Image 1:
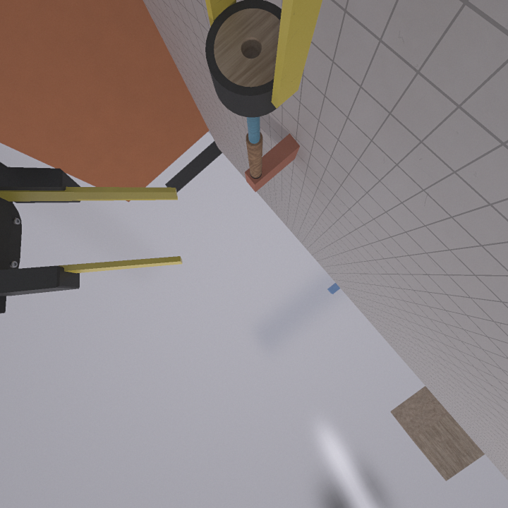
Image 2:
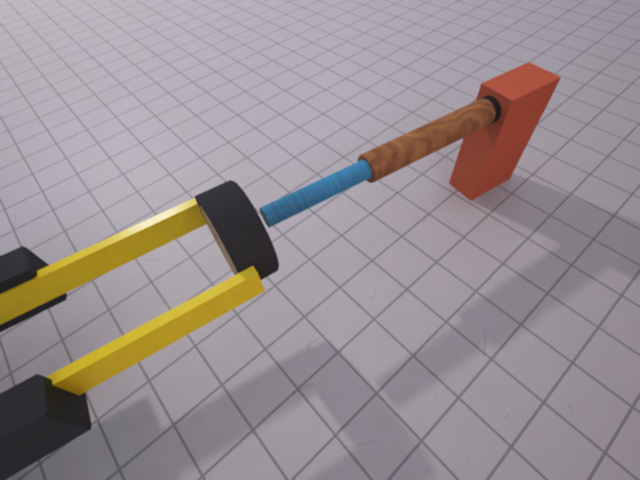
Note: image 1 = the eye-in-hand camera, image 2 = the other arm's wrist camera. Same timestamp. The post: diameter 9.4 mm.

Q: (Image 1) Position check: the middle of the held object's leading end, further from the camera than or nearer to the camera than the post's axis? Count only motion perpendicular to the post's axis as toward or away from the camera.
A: Further
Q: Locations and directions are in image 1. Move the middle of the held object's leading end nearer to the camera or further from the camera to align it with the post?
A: Nearer
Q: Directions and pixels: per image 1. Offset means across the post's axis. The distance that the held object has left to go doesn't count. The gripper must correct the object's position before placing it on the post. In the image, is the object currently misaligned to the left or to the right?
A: To the right
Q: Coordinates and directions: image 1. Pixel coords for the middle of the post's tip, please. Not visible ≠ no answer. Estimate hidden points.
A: (251, 88)
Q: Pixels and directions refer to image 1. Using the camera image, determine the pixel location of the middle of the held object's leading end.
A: (252, 77)
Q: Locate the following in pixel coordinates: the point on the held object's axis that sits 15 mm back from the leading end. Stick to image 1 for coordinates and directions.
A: (251, 50)
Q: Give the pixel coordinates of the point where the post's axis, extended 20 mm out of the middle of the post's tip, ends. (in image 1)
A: (250, 54)
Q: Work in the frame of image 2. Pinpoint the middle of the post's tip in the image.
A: (264, 217)
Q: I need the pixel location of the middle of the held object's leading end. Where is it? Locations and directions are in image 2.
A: (254, 225)
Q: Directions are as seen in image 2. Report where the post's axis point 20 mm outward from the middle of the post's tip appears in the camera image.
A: (221, 238)
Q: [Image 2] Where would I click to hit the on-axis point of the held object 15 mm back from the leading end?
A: (222, 242)
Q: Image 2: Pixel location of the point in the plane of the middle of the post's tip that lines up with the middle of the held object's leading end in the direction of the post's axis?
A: (265, 220)
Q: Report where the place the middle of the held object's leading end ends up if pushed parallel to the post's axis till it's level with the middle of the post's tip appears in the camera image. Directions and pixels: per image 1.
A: (253, 85)
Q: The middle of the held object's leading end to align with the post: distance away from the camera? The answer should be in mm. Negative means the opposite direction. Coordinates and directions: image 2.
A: -0.8
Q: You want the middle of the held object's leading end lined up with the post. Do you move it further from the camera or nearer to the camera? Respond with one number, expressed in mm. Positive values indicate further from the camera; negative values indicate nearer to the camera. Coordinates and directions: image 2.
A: -0.8
